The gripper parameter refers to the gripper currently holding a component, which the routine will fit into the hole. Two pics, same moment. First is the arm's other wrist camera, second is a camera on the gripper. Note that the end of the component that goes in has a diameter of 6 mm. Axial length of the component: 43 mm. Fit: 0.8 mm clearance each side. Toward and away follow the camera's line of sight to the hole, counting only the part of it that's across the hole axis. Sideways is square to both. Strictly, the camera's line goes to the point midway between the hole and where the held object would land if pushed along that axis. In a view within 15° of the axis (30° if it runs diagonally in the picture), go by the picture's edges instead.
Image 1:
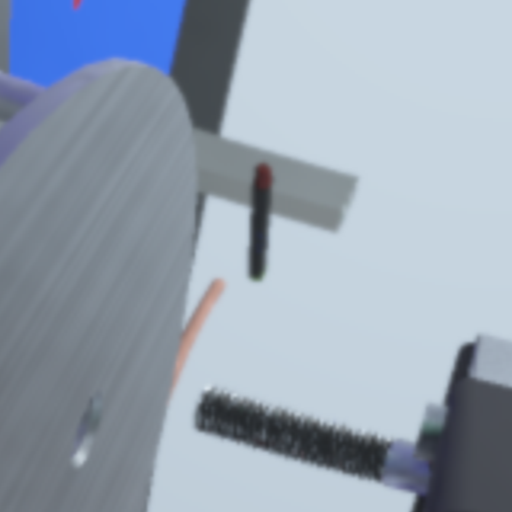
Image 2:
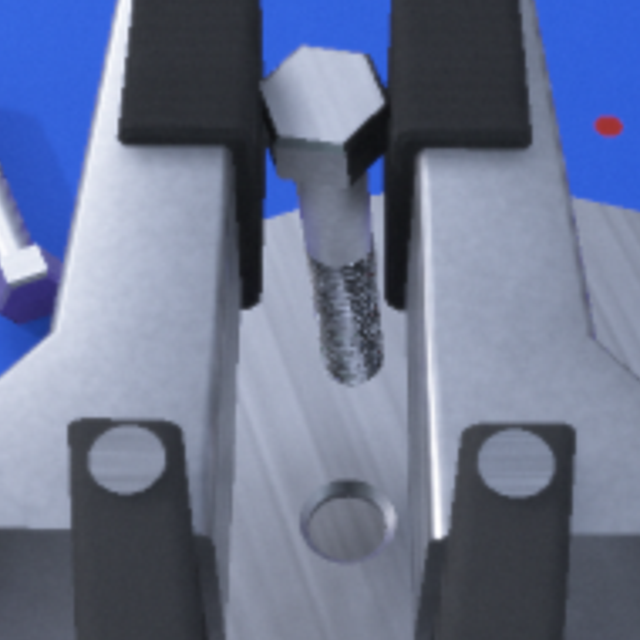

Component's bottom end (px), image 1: (202, 407)
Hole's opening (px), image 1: (87, 429)
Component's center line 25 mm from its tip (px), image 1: (412, 467)
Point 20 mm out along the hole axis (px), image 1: (266, 488)
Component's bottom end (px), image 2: (352, 358)
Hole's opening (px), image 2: (347, 521)
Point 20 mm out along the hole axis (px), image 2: (351, 411)
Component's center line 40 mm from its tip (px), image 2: (324, 115)
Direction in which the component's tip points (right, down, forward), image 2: [0.07, 0.57, 0.82]
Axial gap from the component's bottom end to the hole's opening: 1.0 cm
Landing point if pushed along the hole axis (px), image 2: (350, 412)
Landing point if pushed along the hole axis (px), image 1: (123, 381)
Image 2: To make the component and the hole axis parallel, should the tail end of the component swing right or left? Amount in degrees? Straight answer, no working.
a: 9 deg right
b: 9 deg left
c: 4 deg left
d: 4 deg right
d
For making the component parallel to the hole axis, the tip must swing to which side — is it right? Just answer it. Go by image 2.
No
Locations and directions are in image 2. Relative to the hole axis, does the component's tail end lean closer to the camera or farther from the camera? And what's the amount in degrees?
Closer, 7 deg
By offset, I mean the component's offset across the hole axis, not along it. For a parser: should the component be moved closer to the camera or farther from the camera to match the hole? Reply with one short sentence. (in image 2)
It should be moved closer to the camera.
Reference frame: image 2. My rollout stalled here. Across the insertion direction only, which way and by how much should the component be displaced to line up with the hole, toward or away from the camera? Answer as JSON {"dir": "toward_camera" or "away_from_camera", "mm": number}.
{"dir": "toward_camera", "mm": 12}
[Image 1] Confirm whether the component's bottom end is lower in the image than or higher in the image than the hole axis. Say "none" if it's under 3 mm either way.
Higher
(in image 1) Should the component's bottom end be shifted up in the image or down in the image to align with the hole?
Down
